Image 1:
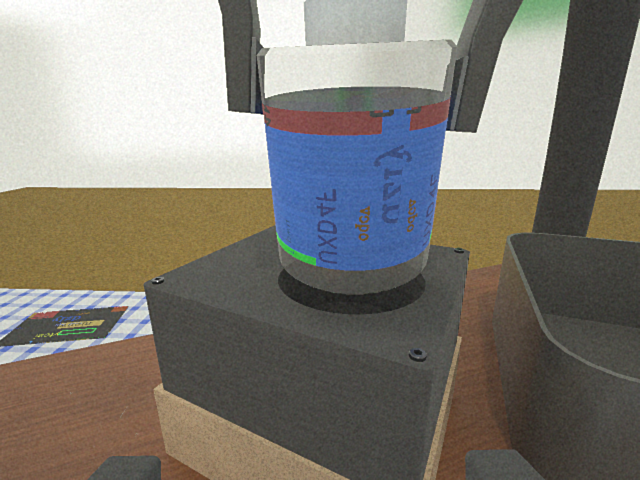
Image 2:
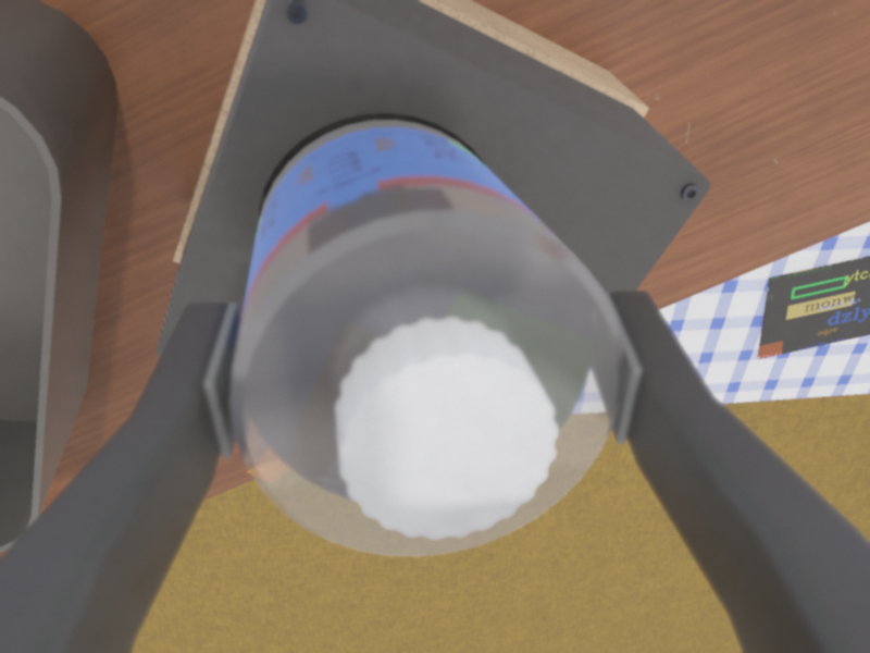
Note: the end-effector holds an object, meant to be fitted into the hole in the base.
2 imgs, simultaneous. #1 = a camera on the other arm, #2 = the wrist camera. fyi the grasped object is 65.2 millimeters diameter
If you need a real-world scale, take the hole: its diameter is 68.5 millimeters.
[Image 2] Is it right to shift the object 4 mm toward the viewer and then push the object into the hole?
Not yet. That move goes the wrong way. Swing the object's tail end 3° to the left and 10° away from the viewer, pivoting on its leading end. Shift the object 4 mm away from the viewer. Then guide it straight in.
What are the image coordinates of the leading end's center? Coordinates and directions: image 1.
(352, 252)
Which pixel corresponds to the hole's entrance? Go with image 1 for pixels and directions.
(350, 276)
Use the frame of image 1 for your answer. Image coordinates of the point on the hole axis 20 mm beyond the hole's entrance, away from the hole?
(351, 236)
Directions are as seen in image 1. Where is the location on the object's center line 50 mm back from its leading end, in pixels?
(353, 139)
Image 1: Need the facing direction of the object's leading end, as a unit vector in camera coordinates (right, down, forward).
[0.04, 0.87, 0.50]
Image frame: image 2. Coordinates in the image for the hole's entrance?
(382, 233)
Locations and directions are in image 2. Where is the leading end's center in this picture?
(385, 246)
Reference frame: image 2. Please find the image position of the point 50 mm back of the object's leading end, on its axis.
(411, 327)
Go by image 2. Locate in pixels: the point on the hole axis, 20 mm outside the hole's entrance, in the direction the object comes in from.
(388, 270)
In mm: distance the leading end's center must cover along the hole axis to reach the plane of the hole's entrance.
14 mm
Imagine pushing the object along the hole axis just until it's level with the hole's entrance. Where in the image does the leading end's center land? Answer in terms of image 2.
(381, 221)
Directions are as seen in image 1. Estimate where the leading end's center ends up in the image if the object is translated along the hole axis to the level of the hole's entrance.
(351, 279)
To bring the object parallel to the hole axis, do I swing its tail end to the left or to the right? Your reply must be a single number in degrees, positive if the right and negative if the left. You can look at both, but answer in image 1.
1
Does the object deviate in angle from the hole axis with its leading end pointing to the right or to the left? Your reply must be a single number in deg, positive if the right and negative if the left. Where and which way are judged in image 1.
1
